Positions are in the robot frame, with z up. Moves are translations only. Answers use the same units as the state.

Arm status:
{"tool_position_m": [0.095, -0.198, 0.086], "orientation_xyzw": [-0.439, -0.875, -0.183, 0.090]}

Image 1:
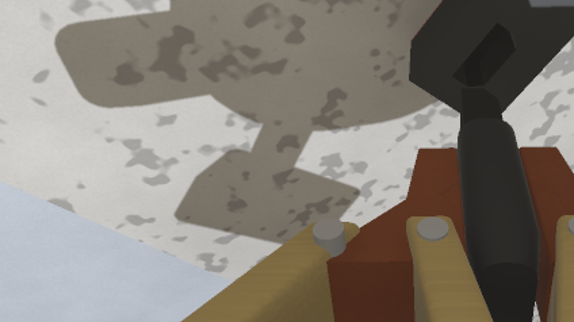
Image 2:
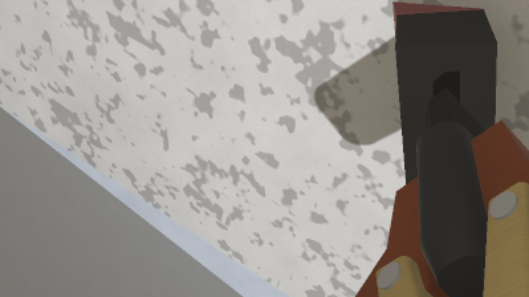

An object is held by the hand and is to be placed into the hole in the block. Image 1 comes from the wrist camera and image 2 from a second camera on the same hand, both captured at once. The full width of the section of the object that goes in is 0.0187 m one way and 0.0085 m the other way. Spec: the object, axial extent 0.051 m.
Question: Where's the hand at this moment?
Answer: [0.095, -0.198, 0.086]
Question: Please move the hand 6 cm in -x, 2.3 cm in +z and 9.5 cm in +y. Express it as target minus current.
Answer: [-0.060, 0.095, 0.023]
